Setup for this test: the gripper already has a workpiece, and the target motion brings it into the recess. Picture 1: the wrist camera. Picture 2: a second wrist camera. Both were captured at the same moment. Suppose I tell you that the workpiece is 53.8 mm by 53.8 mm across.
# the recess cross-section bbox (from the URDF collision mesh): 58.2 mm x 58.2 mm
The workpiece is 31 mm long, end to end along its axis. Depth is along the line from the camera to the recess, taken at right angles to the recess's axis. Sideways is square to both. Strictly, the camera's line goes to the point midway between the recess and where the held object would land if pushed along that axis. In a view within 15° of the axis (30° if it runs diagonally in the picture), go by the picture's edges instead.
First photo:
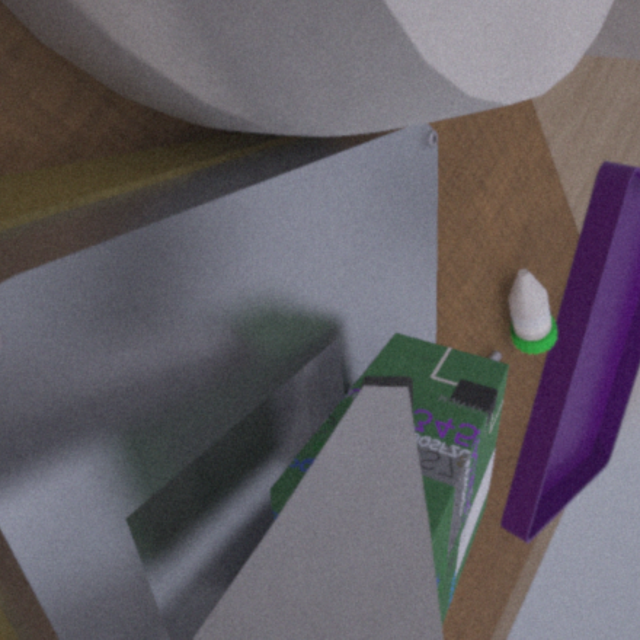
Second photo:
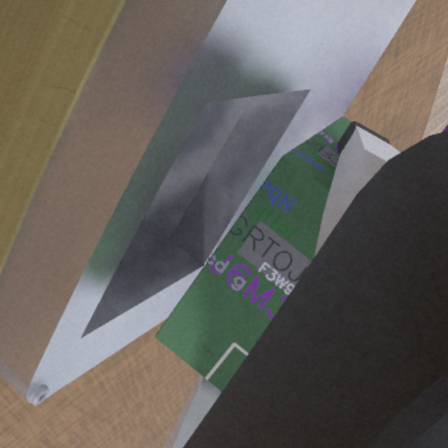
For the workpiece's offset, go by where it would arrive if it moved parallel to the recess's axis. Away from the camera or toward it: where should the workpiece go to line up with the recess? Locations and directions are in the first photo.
Toward it
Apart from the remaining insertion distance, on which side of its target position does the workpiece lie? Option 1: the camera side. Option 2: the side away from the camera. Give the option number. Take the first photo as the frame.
2
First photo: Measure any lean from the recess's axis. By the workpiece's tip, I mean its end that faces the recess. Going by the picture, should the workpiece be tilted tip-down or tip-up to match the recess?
tip-up
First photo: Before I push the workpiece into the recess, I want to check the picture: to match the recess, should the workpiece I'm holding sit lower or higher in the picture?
lower
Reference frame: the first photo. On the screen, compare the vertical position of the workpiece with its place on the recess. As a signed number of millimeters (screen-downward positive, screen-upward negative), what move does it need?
+11.9 mm
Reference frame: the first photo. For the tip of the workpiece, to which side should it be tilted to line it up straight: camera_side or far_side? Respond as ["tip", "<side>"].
["tip", "far_side"]
